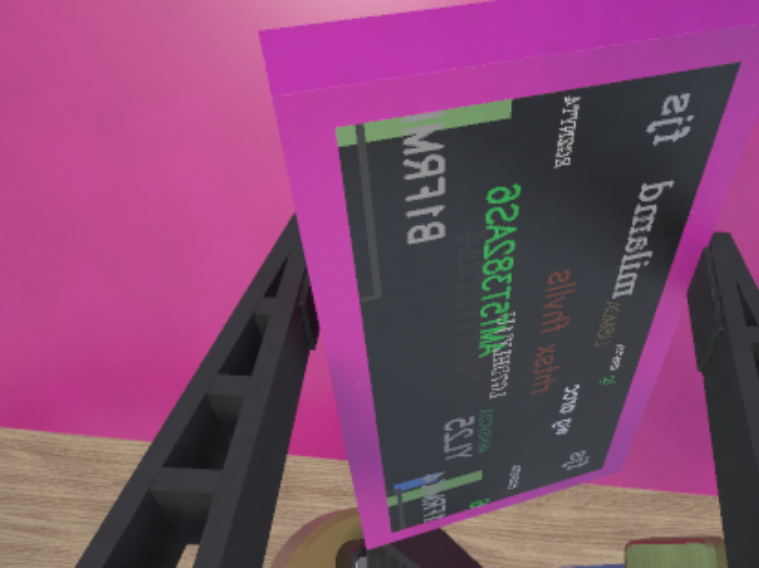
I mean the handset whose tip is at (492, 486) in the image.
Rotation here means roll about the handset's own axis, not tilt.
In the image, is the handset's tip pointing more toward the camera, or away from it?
away
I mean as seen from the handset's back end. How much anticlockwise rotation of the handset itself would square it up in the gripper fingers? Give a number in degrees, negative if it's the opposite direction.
-20
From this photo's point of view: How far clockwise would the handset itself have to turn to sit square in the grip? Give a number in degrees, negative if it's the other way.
20
